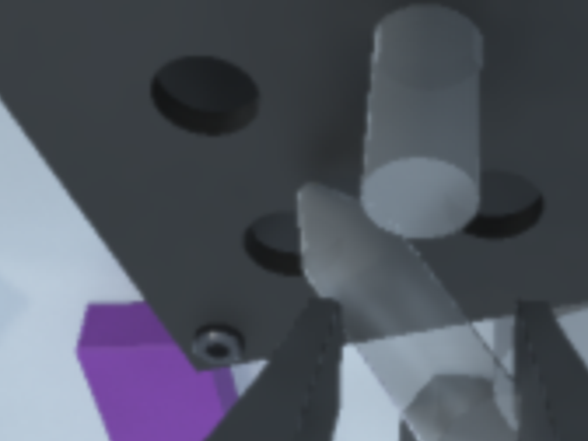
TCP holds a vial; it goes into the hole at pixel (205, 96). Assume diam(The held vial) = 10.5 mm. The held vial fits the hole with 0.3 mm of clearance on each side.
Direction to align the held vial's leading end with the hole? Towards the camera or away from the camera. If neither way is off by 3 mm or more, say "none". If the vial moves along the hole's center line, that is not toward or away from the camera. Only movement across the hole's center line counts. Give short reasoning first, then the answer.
Leading end at x=309, y=191, hole at x=205, y=96
Gap along the axis ≈ 1.8 mm
Pushed straight in, it lands at x=310, y=179
Its miss has a component of 65.1 px away from the camera
Scale that way ≈ 6.75 px/mm
Offset = 65.1 / 6.75 = 9.6 mm
Final answer: Towards
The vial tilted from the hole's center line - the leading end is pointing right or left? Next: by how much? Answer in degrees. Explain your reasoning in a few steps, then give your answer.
Leading end at x=309, y=191
30 mm back along its center line: x=446, y=383
If it were straight, that would be at x=281, y=424
The difference has a component of 157.2 px right
At about 10.64 px/mm, that's 157.2 / 10.64 = 14.8 mm
Its back end leans asin(14.8 / 30) = 30° that way, so its leading end points left
Final answer: 30° left
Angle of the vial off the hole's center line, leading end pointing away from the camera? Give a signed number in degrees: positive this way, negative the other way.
9
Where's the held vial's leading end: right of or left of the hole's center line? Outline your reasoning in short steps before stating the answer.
Leading end at x=309, y=191, hole at x=205, y=96
Gap along the axis ≈ 1.8 mm
Pushed straight in, it lands at x=310, y=179
Its miss has a component of 115.9 px right
Scale that way ≈ 9.72 px/mm
Offset = 115.9 / 9.72 = 11.9 mm
Final answer: Right
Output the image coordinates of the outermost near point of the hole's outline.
x=210, y=56
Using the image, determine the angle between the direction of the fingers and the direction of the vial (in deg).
45
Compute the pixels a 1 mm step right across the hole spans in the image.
10.1
